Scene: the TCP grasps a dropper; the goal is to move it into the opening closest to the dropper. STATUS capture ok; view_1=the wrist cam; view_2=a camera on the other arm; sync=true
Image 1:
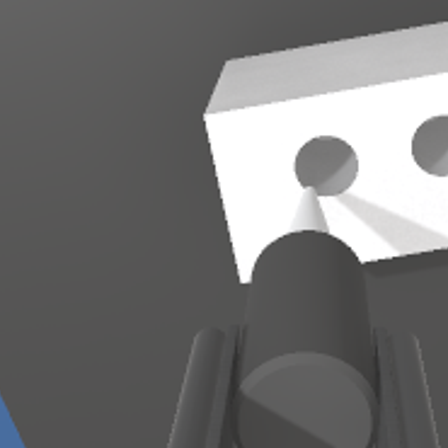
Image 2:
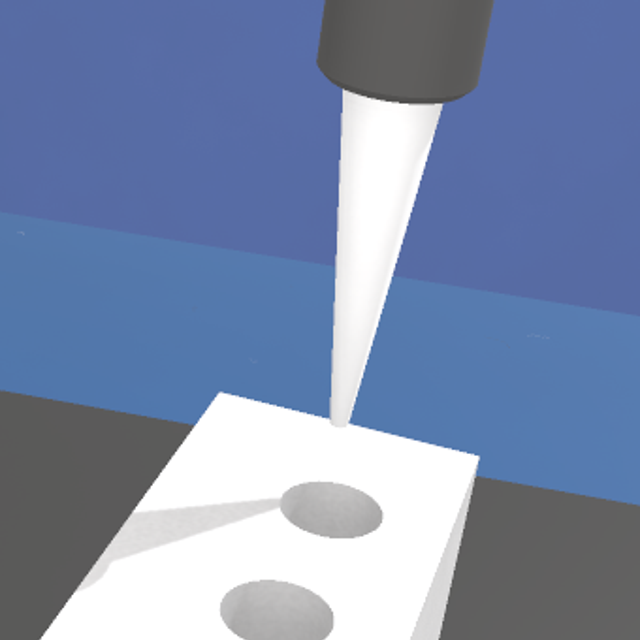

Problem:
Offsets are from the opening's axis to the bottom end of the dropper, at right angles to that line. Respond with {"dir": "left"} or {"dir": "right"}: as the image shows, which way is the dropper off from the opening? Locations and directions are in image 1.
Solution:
{"dir": "left"}
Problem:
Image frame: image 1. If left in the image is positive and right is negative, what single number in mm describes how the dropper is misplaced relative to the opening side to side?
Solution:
+3.3 mm
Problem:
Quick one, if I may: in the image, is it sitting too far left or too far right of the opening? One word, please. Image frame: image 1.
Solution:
left
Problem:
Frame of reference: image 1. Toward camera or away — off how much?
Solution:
2.0 mm away from the camera.
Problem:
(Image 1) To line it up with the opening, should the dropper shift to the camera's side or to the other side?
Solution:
the camera's side
